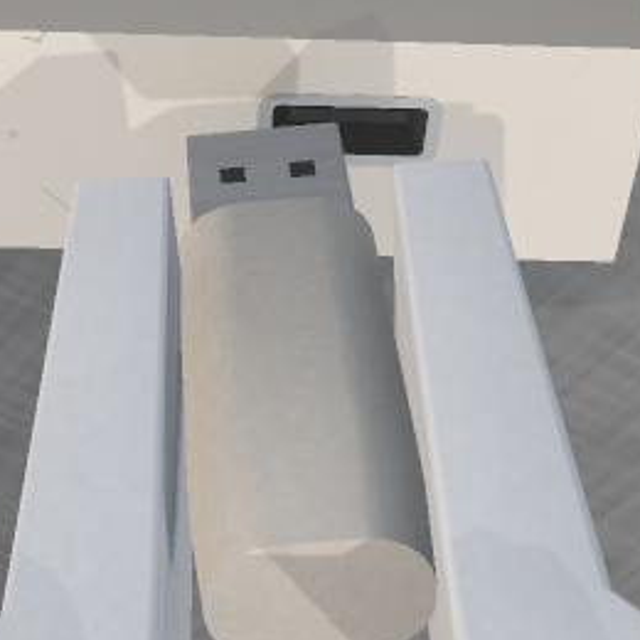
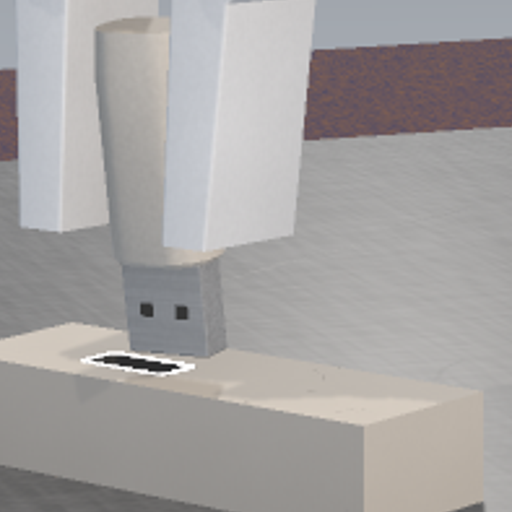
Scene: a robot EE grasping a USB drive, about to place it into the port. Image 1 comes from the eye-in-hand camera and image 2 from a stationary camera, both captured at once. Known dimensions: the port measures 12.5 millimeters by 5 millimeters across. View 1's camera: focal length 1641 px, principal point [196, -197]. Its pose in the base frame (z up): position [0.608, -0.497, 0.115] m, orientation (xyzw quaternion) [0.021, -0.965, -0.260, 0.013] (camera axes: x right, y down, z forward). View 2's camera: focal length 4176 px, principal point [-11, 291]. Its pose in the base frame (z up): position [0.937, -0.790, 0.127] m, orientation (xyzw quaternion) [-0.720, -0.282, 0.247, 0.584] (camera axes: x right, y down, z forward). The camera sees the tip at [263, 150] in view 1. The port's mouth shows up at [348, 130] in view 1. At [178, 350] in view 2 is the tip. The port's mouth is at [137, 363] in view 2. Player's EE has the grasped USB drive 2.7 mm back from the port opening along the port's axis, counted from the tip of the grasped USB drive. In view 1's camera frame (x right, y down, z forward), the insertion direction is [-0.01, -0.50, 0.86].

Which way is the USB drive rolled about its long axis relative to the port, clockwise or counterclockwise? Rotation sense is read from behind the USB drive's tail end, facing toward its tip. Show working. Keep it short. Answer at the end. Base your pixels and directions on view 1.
Across its tip, its midline runs from [188, 157] to [338, 143]
Matched to the port, that would run from [187, 149] to [338, 151]
So it's rolled about 7° counterclockwise
Answer: counterclockwise
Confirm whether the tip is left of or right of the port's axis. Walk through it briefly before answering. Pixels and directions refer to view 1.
Tip at [263, 150], port at [348, 130]
Gap along the axis ≈ 2.7 mm
Pushed straight in, it lands at [261, 127]
Its miss has a component of 85.9 px left
Scale that way ≈ 12.39 px/mm
Offset = 85.9 / 12.39 = 6.9 mm
Answer: left
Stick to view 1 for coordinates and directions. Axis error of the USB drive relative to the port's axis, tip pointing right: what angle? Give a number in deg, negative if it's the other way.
-2
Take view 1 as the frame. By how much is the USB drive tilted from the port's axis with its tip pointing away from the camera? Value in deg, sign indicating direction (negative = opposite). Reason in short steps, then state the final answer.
If it were straight, the USB drive would be seen about 42° from end-on
It's seen about 37° from end-on
Its tail end leans 42 - 37 = 5° closer to the camera, so its tip points farther from the camera
Answer: 5
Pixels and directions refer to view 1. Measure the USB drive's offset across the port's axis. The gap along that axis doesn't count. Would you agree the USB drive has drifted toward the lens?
Yes
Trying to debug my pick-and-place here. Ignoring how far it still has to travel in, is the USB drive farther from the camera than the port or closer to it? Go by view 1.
Closer
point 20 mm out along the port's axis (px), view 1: [375, 322]
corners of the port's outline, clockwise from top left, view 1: [273, 104], [429, 108], [422, 156], [269, 152]
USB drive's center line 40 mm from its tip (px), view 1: [317, 577]
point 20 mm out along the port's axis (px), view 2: [134, 208]
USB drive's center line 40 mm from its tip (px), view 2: [147, 37]
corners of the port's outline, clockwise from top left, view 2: [87, 360], [114, 354], [188, 366], [161, 373]
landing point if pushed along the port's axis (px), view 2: [179, 371]
